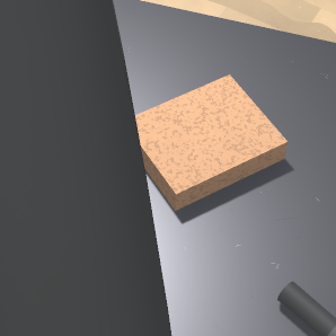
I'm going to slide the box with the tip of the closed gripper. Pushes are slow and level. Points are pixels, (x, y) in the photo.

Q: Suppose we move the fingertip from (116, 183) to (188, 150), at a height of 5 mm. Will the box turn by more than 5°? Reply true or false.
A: false

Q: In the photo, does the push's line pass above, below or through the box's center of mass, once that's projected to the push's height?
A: Through it
